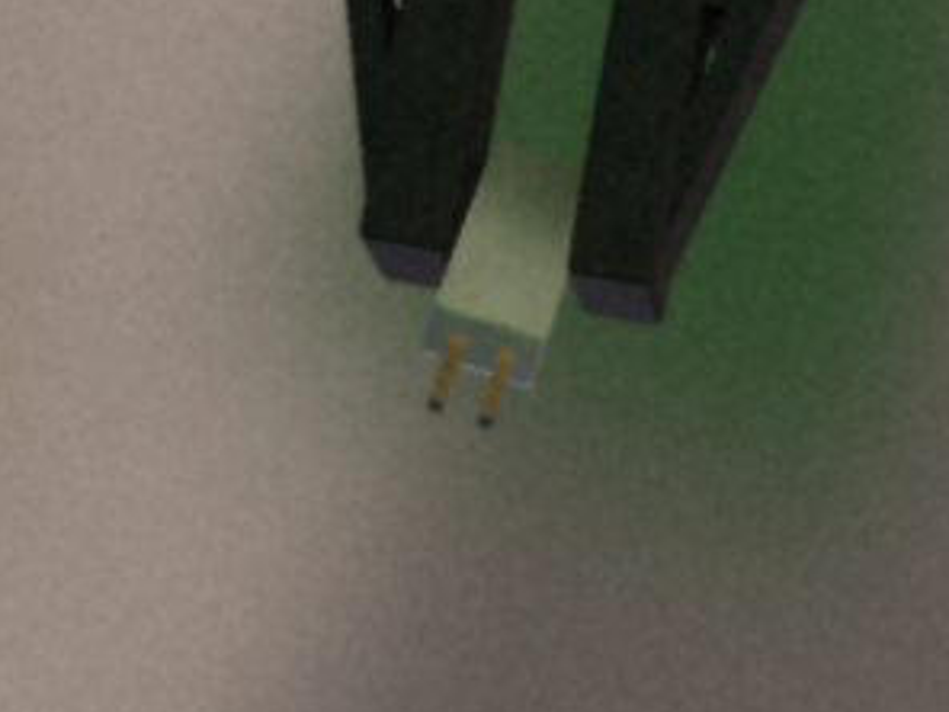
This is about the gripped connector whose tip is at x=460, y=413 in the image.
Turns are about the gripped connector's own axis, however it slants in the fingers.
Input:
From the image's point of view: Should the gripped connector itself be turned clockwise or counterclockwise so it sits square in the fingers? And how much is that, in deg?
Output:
Counterclockwise, 12 degrees
